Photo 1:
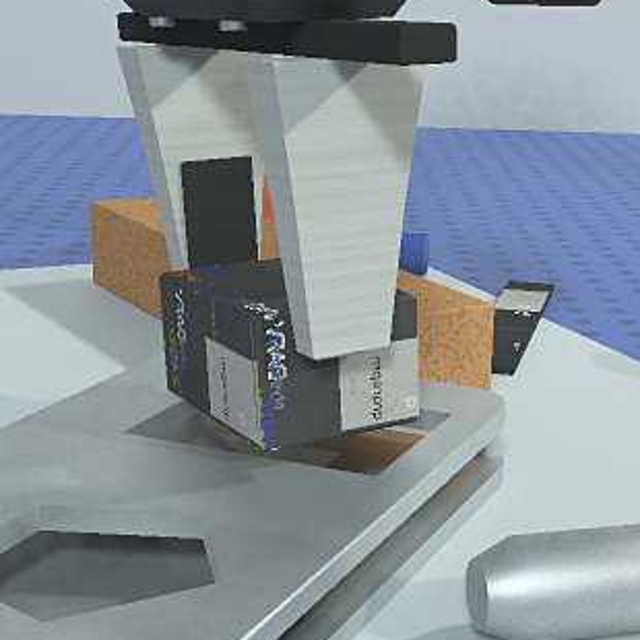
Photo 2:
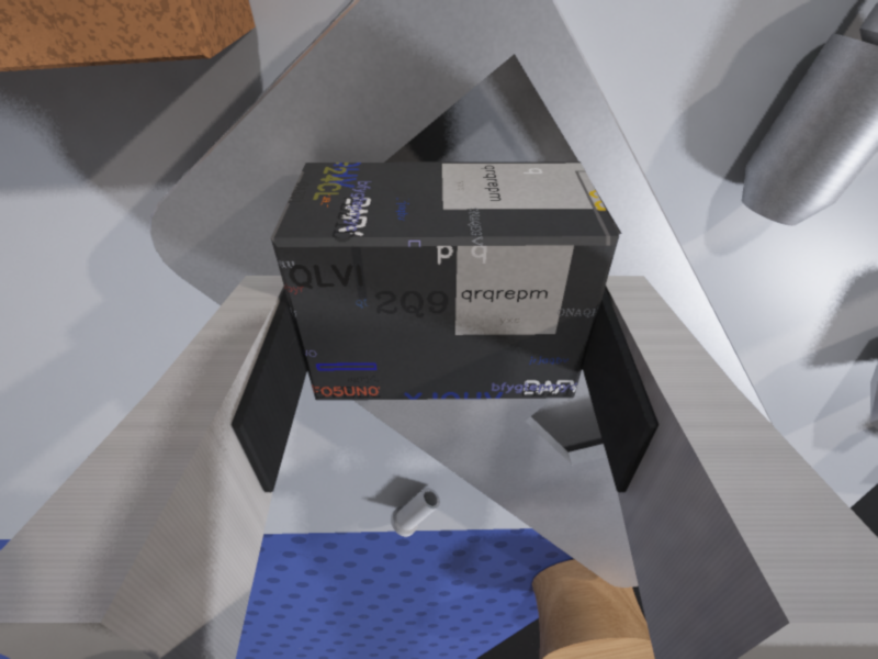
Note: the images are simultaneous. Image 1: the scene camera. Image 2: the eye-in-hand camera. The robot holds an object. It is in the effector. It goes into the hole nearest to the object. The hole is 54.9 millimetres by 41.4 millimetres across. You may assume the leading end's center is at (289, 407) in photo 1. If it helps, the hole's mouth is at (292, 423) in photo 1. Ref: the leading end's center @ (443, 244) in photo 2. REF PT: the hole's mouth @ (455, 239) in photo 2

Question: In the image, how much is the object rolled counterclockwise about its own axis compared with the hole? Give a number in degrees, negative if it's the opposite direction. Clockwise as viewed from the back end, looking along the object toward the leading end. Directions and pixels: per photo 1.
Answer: -38
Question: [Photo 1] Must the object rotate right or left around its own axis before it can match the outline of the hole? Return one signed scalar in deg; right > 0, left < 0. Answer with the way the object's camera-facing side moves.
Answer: 38
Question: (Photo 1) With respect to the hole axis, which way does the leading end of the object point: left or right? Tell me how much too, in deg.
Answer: 3° right
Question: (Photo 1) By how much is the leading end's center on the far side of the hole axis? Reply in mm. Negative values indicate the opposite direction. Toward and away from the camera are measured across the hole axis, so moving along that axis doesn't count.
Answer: 2.4
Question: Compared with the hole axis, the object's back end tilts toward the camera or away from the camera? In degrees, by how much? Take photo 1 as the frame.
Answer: 1° away
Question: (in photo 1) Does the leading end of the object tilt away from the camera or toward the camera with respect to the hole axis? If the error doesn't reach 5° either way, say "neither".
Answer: neither
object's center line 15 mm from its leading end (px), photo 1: (285, 336)
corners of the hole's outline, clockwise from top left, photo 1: (121, 432), (223, 378), (452, 413), (375, 476)
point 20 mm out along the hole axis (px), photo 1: (292, 328)
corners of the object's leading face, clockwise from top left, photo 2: (312, 165), (573, 164), (547, 306), (339, 307)
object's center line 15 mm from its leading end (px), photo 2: (444, 290)
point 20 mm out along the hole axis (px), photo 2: (462, 297)
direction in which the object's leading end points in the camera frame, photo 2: [-0.01, -0.68, 0.73]
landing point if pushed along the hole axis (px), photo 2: (442, 237)
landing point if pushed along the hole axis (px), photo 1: (289, 419)
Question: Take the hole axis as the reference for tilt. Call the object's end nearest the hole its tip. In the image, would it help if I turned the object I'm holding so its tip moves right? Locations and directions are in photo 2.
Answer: No
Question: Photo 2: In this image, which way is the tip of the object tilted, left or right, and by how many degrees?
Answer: Right, 2 degrees
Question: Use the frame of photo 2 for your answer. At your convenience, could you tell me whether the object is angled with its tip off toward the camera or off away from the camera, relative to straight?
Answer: Toward
